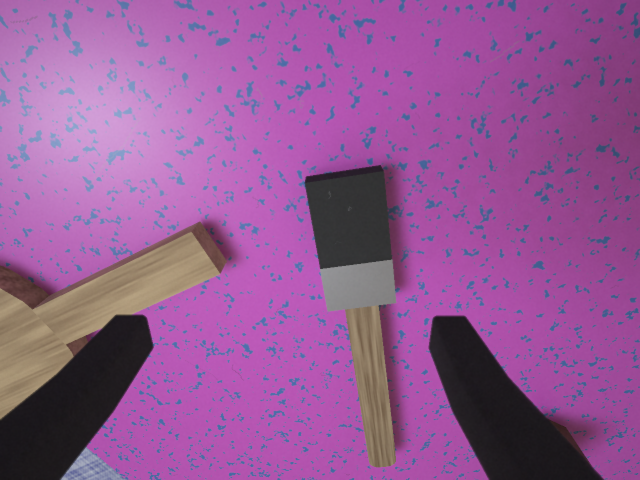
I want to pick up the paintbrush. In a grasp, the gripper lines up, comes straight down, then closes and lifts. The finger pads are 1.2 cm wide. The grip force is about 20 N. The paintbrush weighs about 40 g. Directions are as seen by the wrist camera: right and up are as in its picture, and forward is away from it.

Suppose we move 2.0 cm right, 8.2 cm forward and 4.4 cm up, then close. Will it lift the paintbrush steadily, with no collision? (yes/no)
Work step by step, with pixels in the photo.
Open fingertips: (264, 203) and (421, 202)
Their height above the table: 0.5 cm
Way in: clear.
The fingers overlap it by 0.7 cm from their tips.
Width at the pads: 3.8 cm
Once gripped, the pads press on it about 10° from head-on.
Weight: about 40 g
Center of mass: (363, 318), 6.8 cm horizontally from the middle of where it's gripped
The pads can hold that.
Answer: yes
